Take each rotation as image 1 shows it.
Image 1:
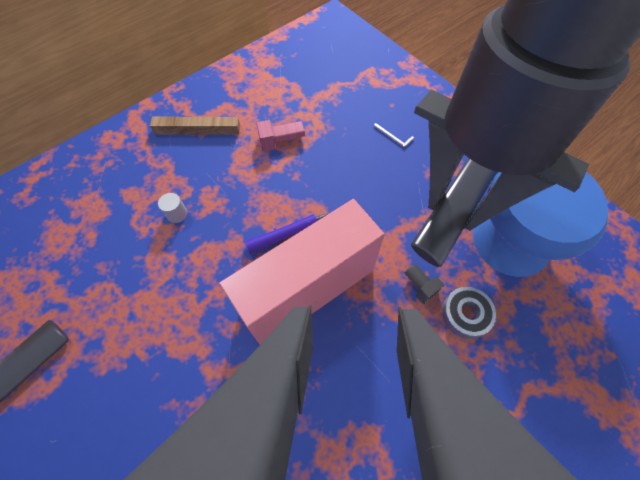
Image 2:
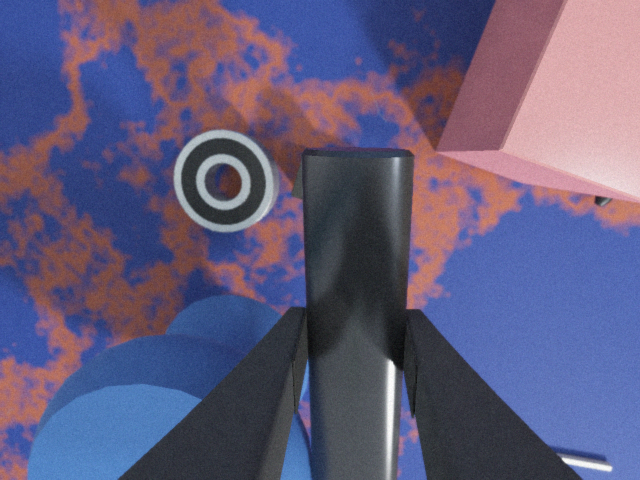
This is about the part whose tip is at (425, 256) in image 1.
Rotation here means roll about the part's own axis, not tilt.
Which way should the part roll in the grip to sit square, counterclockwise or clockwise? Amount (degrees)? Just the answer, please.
Counterclockwise, 14 degrees
